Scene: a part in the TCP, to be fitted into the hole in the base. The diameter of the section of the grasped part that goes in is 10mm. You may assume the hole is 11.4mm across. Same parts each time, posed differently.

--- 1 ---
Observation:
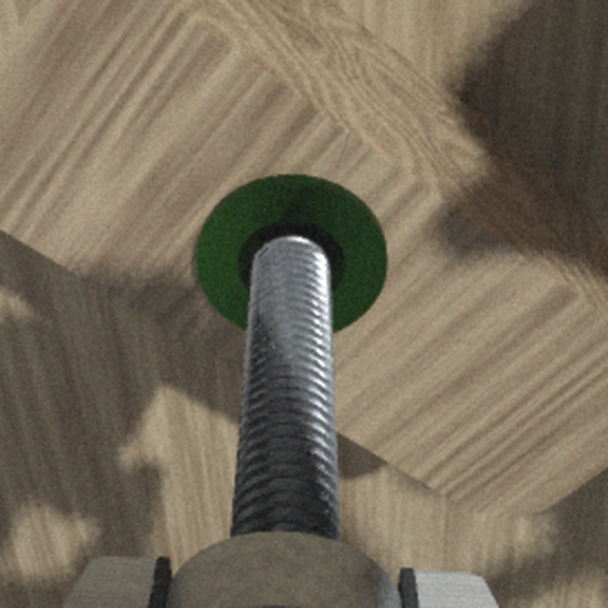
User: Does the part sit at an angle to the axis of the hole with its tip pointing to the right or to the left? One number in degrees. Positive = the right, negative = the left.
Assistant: 0
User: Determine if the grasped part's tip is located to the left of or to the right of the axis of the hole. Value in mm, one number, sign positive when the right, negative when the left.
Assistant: 0.0
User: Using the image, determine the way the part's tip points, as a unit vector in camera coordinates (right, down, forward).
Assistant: [0.06, -0.50, 0.86]

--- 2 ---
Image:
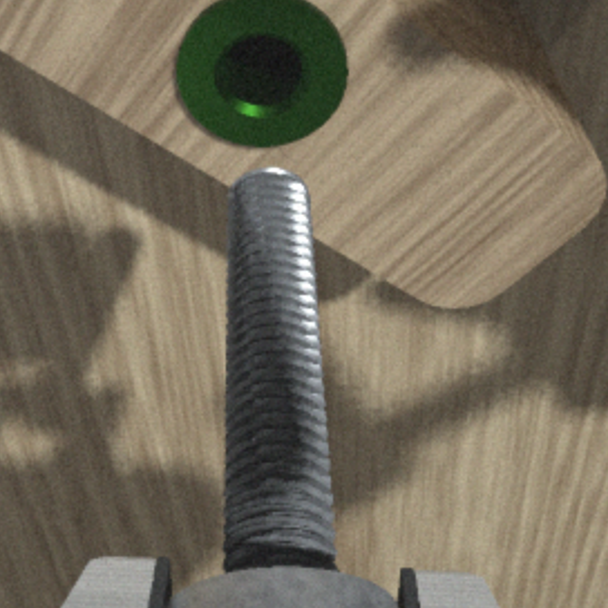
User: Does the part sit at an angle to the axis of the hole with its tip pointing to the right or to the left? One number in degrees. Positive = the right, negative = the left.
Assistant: -2
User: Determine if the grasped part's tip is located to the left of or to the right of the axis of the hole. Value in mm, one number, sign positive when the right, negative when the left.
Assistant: 1.2
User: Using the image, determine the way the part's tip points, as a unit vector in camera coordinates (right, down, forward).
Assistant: [0.00, -0.70, 0.71]

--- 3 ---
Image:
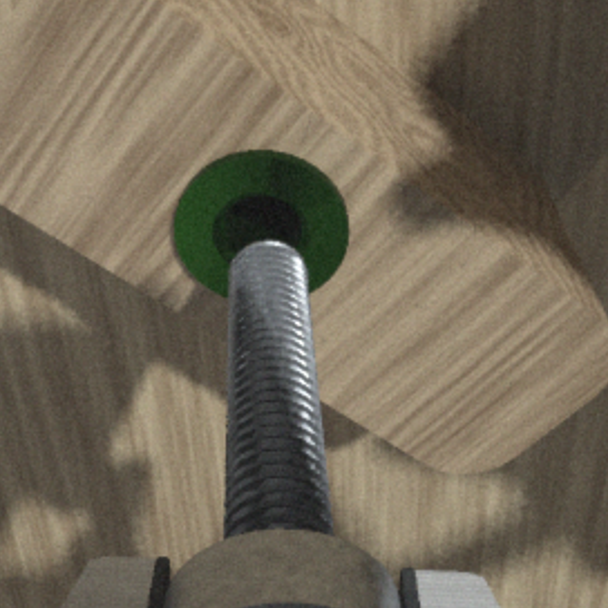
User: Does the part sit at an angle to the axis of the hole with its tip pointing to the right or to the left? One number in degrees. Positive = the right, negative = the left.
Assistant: -3
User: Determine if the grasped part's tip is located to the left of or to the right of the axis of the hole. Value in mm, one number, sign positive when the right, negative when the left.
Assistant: 1.3
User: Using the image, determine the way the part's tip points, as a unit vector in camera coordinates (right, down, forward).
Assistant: [0.00, -0.49, 0.87]

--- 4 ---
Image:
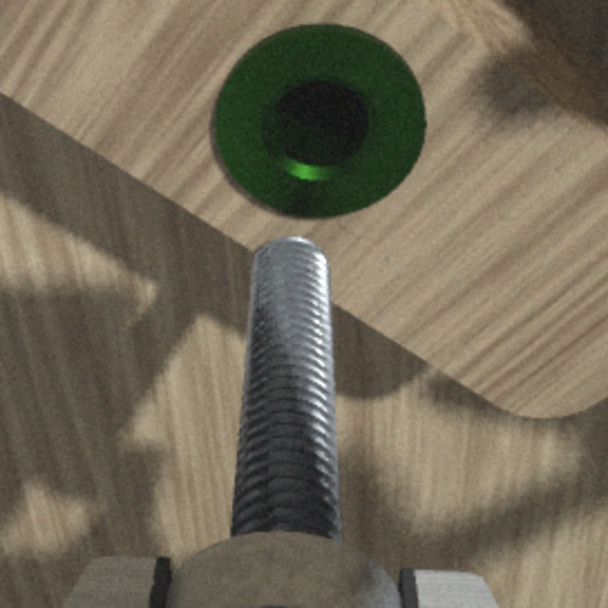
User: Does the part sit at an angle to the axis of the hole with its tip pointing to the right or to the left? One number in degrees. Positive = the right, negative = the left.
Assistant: 0
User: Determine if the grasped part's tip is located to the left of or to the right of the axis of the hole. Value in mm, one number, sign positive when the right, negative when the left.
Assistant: -3.4
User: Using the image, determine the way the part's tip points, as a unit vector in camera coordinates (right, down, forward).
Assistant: [0.06, -0.50, 0.86]

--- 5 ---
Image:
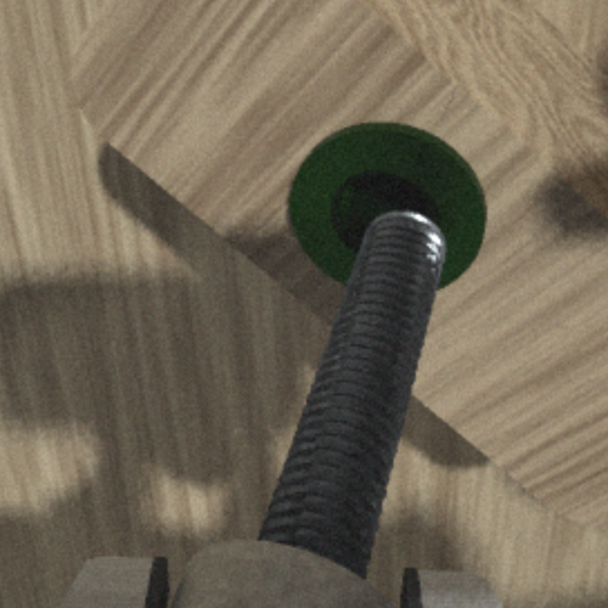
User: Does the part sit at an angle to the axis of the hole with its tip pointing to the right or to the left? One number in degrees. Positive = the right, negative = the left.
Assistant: 0
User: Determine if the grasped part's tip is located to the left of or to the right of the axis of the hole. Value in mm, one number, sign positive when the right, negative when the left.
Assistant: 3.4
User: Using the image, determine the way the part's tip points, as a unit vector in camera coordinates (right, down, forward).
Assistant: [0.32, -0.58, 0.75]
